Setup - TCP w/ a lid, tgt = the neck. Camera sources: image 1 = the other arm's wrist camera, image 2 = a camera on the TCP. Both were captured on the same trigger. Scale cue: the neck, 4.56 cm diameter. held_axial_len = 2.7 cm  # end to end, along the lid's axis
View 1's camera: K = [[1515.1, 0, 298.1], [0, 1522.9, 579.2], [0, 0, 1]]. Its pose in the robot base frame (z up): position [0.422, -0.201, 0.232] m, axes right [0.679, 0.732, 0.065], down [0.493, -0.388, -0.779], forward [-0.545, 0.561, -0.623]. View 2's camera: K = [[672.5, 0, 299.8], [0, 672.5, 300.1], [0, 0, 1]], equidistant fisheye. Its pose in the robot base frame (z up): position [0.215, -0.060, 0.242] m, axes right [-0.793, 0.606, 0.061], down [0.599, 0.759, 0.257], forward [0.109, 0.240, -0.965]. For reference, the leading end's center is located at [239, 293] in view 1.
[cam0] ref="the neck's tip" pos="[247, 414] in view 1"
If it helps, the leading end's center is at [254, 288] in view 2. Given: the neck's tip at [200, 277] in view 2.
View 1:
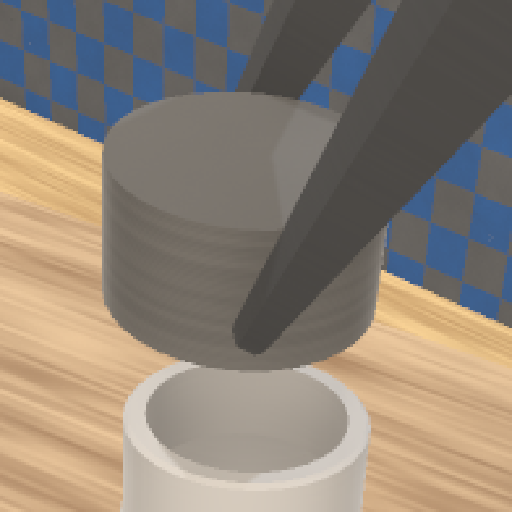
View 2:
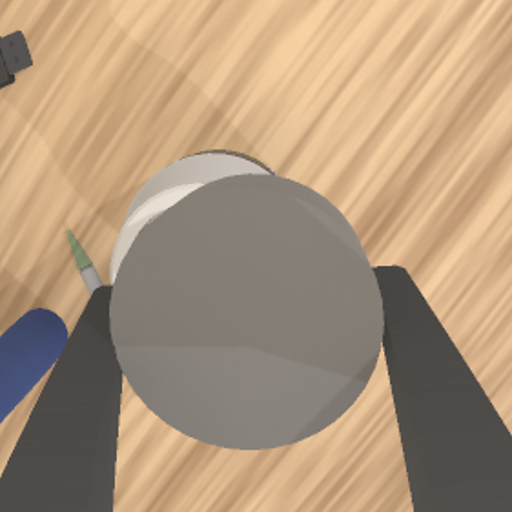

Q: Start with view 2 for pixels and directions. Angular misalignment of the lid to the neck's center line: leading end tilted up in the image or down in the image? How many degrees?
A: up, 1°
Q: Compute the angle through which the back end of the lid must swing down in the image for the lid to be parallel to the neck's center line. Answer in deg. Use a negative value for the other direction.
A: -1
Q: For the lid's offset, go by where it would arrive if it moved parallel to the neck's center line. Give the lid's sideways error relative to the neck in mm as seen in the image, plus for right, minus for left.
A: +13 mm
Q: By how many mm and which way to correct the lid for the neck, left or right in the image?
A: 13 mm left
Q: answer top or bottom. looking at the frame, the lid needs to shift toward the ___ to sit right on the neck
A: bottom
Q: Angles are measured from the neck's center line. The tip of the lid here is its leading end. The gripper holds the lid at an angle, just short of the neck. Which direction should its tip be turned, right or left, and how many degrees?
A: Left, 4 degrees
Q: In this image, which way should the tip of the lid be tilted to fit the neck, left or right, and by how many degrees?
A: Left, 4 degrees
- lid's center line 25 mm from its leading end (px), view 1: [249, 167]
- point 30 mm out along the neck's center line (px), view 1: [255, 265]
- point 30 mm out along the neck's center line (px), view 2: [188, 310]
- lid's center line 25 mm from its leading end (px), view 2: [245, 323]
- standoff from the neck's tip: 17 mm
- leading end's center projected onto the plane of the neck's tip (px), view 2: [254, 271]
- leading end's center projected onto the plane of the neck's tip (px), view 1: [236, 376]
